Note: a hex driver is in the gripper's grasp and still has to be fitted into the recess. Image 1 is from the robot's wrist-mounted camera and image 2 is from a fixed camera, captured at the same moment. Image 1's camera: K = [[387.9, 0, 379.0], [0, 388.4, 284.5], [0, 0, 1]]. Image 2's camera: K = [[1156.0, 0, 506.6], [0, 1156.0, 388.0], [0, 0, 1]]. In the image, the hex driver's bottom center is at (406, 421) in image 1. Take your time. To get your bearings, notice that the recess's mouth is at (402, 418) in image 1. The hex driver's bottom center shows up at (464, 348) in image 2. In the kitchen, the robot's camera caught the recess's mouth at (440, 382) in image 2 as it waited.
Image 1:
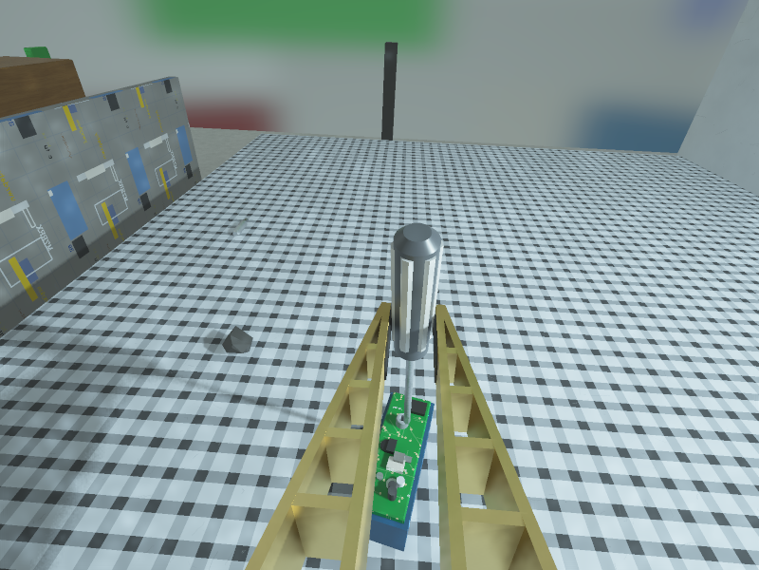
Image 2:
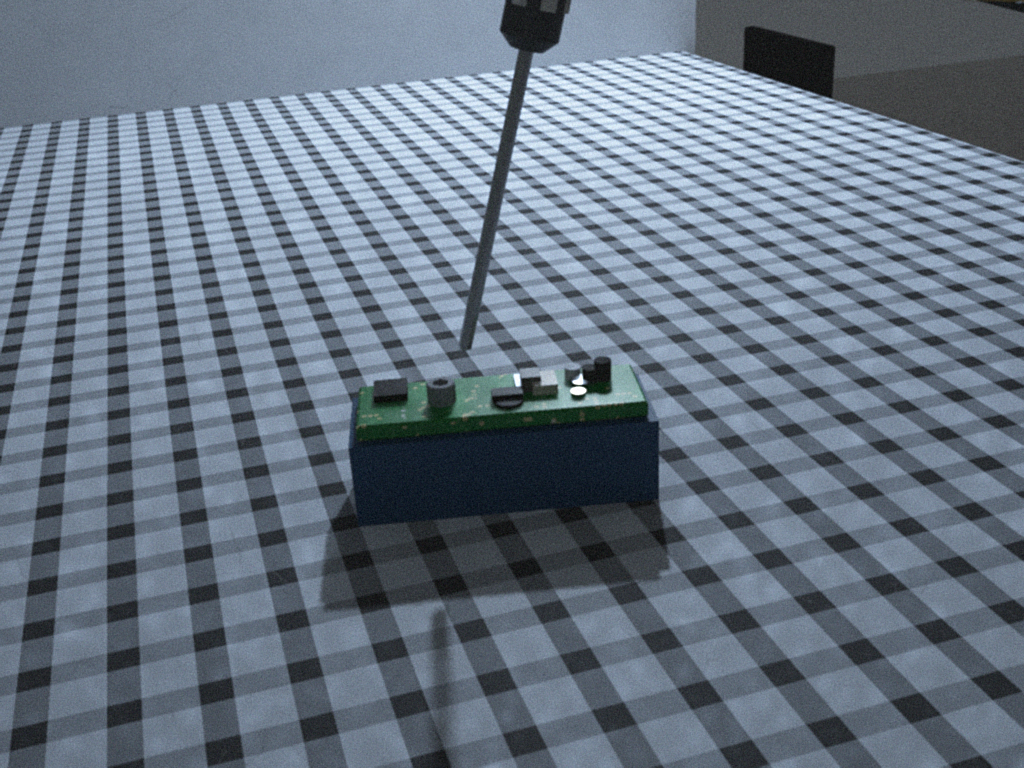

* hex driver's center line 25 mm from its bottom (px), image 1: (407, 403)
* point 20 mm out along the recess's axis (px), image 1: (405, 396)
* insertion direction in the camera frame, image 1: [-0.04, 0.82, 0.57]
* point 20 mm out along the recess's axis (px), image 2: (434, 312)
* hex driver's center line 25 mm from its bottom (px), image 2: (483, 259)
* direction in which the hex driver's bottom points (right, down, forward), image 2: [-0.20, 0.90, 0.39]
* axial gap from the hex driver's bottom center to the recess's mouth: 7.7 mm
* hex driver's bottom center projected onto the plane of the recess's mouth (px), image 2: (466, 374)
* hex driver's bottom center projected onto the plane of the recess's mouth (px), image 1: (405, 429)
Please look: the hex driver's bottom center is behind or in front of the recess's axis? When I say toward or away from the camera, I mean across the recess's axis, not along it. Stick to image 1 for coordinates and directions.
in front
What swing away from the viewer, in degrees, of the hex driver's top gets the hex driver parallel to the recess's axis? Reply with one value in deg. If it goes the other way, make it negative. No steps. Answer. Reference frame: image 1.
15
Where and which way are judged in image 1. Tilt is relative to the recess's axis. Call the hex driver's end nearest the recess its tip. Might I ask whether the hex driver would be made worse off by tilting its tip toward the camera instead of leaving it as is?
No
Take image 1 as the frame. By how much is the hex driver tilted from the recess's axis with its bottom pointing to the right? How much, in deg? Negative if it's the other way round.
2
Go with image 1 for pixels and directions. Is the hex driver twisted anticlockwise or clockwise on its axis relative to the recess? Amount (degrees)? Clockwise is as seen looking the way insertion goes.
Unclear from this view: somewhere between 15° clockwise and 23° anticlockwise. A closer look or another angle would help.
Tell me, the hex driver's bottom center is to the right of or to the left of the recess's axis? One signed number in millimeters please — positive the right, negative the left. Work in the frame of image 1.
2.6
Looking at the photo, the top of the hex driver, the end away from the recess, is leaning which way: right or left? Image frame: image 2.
right
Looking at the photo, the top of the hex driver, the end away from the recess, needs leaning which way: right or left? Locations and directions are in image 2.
left
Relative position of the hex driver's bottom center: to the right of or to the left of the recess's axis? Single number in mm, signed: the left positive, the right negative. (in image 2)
-7.2
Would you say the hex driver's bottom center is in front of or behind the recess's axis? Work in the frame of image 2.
behind
